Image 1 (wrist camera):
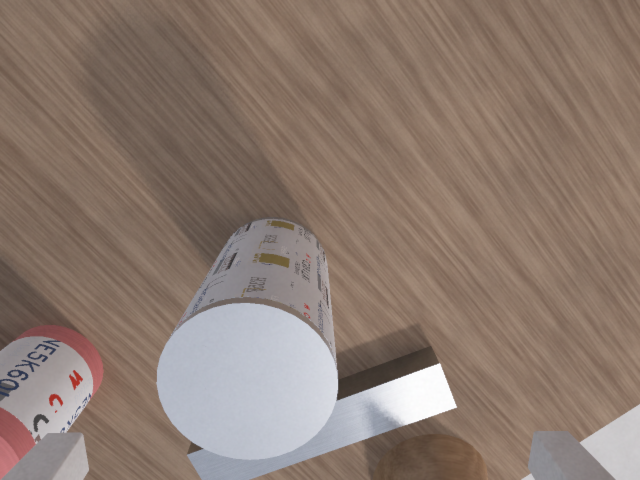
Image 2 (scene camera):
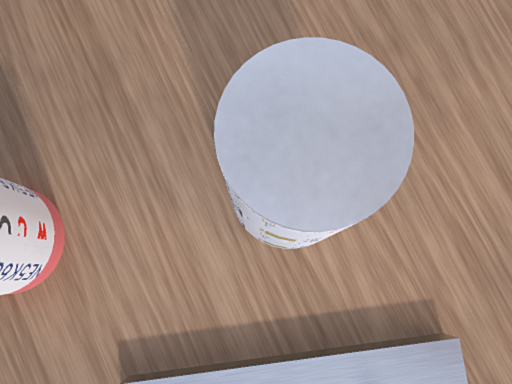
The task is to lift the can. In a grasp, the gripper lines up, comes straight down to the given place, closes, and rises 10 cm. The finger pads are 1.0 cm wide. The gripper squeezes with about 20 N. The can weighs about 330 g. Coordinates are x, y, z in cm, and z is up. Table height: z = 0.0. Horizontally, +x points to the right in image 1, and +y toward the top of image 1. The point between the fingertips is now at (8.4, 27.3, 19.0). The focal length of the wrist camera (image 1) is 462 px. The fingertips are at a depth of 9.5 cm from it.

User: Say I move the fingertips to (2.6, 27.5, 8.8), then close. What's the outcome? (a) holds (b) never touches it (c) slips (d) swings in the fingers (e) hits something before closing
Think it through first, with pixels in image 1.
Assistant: Open fingertips: (58, 268) and (279, 268)
Their height above the table: 8.8 cm
Way in: a finger hits the can at (293, 315).
Answer: e
